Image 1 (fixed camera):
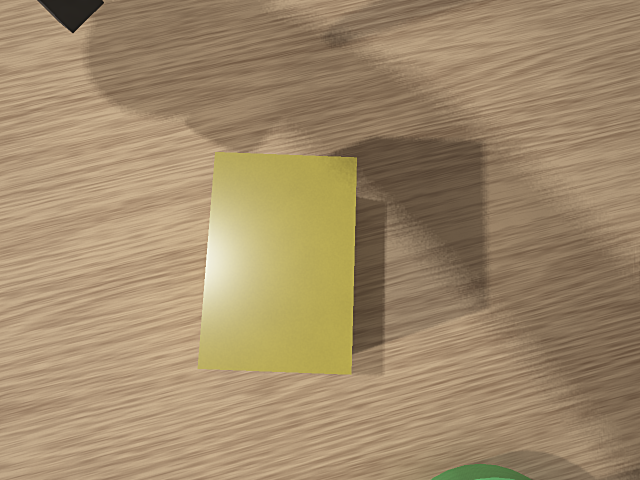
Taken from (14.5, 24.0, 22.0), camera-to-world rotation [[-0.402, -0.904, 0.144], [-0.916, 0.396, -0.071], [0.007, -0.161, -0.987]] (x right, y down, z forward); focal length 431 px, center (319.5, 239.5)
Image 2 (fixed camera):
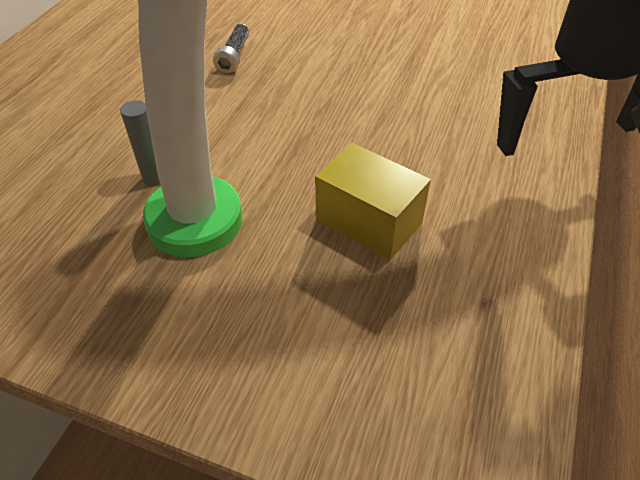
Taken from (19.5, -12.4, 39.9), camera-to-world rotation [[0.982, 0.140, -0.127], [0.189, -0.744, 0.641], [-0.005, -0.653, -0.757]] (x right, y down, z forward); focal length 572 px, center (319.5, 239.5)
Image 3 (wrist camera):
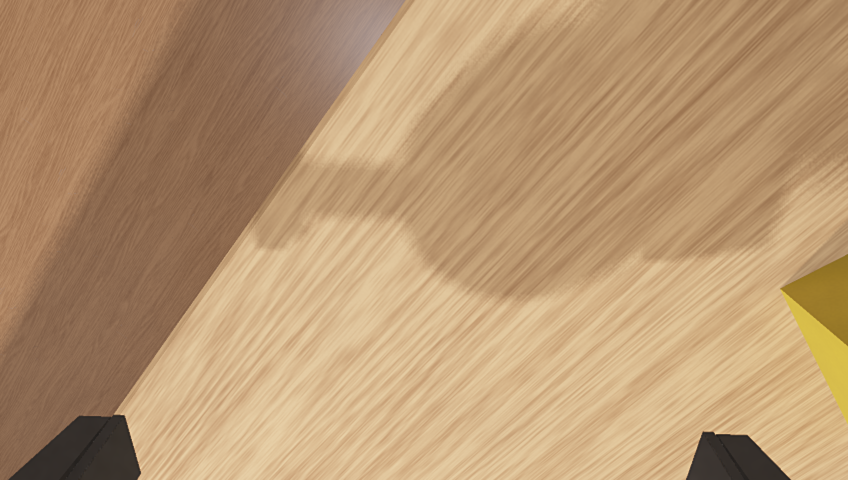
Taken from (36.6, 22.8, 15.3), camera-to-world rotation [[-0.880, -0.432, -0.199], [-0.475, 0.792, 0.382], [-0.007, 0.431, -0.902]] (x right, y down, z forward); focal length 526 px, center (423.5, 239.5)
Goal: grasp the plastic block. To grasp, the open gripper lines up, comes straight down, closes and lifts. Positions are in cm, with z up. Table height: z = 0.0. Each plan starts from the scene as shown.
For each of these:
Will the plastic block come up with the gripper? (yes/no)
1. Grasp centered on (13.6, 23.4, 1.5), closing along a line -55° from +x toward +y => no
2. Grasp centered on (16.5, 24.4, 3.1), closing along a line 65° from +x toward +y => yes
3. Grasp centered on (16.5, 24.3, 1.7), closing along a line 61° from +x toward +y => yes
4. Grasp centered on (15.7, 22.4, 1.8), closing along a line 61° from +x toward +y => yes
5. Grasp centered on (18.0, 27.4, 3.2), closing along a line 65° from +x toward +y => no
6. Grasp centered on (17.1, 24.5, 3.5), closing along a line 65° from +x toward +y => yes
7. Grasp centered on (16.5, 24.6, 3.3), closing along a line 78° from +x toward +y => yes
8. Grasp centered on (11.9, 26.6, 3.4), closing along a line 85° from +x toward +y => no
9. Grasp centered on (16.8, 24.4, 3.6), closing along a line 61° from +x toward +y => yes
